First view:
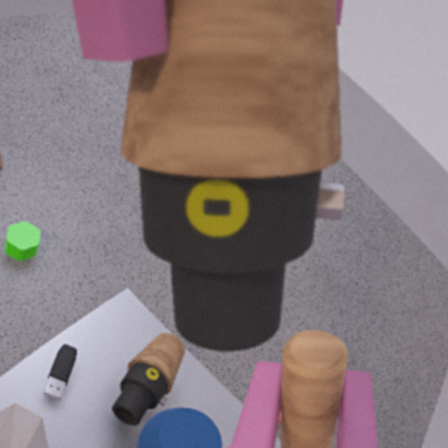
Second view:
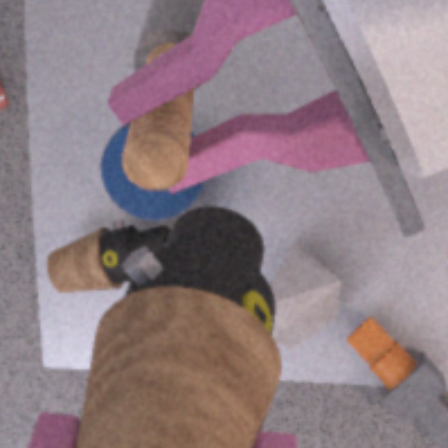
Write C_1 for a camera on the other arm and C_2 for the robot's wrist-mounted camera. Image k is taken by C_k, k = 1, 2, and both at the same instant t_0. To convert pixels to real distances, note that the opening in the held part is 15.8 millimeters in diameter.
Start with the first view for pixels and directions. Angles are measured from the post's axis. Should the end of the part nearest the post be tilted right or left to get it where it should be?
right
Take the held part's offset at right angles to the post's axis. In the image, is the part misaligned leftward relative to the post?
Yes
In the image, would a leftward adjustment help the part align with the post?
No
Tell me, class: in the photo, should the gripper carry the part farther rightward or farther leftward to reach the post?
It should carry it farther rightward.
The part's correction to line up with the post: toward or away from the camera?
Away
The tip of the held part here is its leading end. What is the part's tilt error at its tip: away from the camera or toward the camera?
The tip is off by 8° toward the camera.
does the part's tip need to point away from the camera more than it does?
yes
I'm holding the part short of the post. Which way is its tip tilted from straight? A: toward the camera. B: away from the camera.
A
